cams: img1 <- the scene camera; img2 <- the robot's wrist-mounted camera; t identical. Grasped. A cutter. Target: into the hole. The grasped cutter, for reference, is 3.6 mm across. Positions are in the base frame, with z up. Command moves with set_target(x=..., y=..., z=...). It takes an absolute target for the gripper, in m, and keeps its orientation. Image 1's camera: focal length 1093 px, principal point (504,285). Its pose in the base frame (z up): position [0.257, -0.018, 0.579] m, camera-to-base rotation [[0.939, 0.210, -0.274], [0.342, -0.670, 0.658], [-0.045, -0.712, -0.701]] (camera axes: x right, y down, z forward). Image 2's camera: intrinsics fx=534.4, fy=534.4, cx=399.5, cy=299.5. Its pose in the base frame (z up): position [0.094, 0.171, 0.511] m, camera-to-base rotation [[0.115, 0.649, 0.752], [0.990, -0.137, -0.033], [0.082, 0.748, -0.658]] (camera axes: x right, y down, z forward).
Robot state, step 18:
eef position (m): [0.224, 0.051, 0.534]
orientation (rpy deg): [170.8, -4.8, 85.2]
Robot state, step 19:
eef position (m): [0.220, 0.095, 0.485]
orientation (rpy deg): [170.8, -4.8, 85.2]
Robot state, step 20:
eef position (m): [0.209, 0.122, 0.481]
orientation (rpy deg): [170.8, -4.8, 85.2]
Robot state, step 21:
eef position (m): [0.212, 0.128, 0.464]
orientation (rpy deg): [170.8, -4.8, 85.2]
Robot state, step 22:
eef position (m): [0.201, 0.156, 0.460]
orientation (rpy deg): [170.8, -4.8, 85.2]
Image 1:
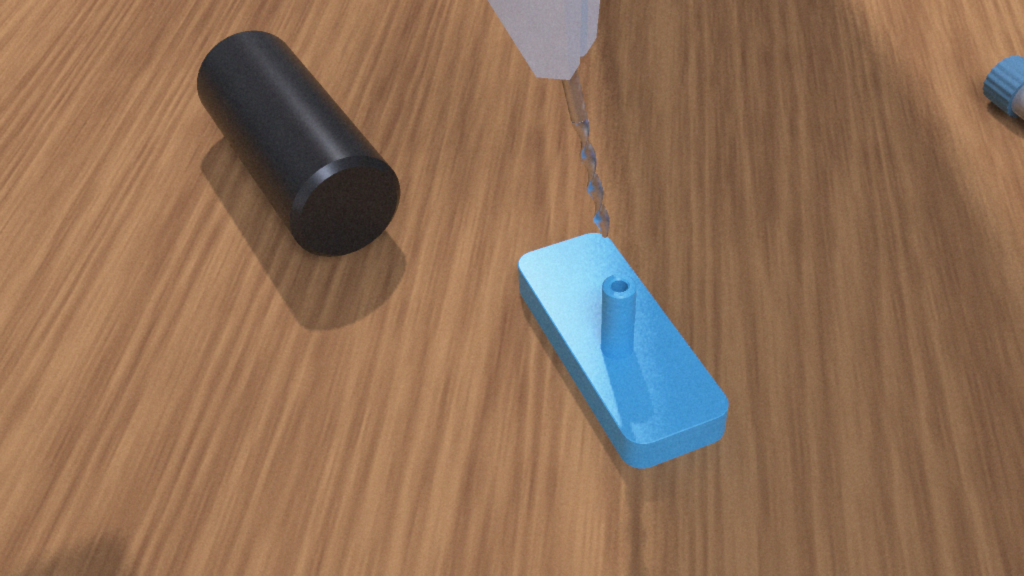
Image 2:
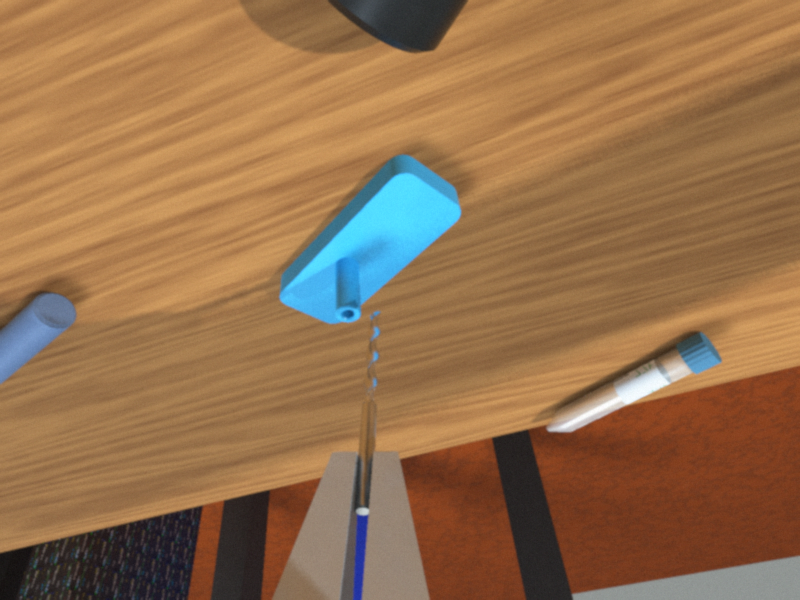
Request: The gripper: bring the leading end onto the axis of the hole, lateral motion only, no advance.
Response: set_target(x=0.207, y=0.147, z=0.460)
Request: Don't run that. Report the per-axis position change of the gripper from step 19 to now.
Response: [-0.019, 0.061, -0.025]
